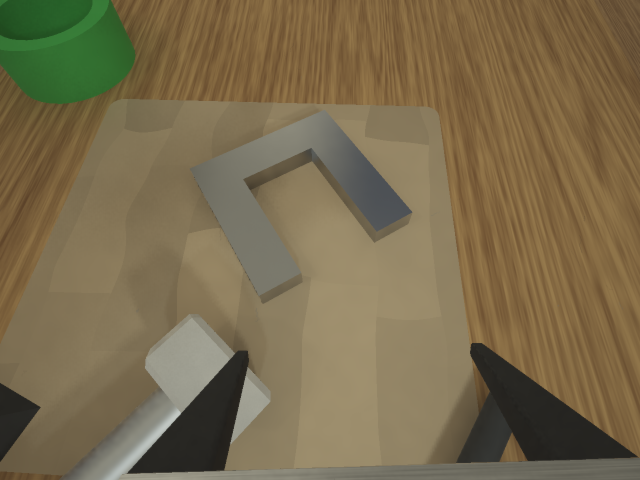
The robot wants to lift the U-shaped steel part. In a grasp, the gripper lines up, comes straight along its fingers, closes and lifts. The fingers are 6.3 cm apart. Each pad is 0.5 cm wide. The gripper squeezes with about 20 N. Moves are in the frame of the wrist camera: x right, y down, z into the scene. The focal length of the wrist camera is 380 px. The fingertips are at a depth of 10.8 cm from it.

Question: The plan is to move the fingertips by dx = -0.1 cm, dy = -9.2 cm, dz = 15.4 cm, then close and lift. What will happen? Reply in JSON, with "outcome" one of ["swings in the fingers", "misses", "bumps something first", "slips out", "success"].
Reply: {"outcome": "misses"}
